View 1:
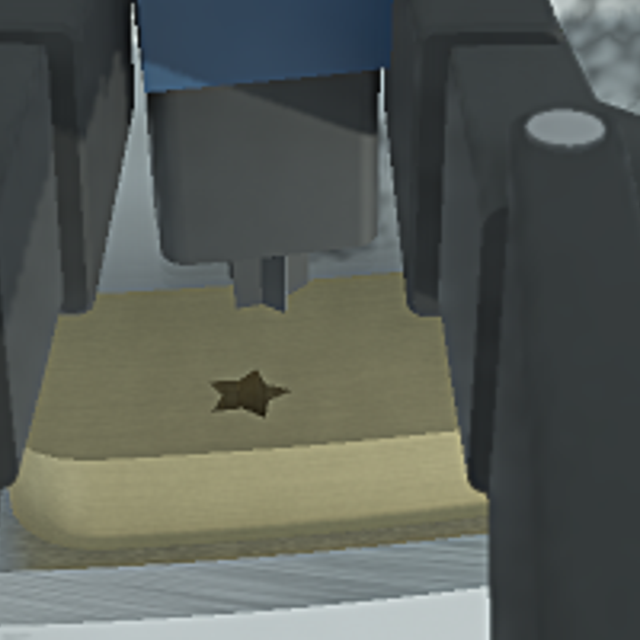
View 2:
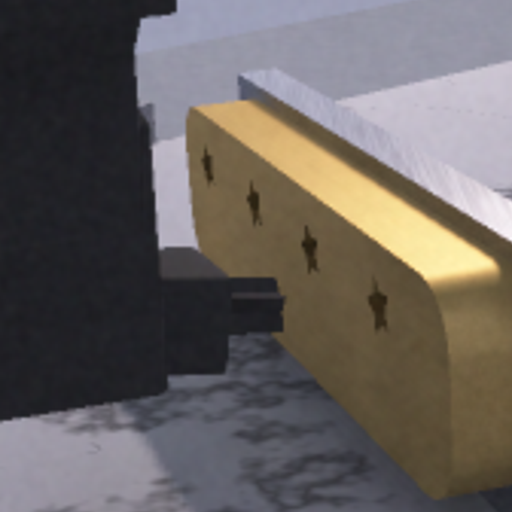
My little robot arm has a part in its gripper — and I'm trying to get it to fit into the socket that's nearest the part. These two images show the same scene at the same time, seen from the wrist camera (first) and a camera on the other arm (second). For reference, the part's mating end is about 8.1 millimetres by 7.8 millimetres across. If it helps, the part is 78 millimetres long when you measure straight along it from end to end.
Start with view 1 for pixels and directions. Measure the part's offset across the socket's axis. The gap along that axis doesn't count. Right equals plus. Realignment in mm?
-2 mm
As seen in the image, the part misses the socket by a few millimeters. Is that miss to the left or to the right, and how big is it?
To the right, 2 mm
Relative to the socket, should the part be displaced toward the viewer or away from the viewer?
Away from the viewer
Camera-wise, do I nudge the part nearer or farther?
farther
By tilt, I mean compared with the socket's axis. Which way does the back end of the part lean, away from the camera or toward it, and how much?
Toward the camera, 9 degrees.
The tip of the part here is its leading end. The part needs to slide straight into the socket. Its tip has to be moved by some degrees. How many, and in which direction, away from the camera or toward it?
9 degrees, toward the camera.
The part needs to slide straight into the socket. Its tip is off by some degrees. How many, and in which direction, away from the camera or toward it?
9 degrees, away from the camera.
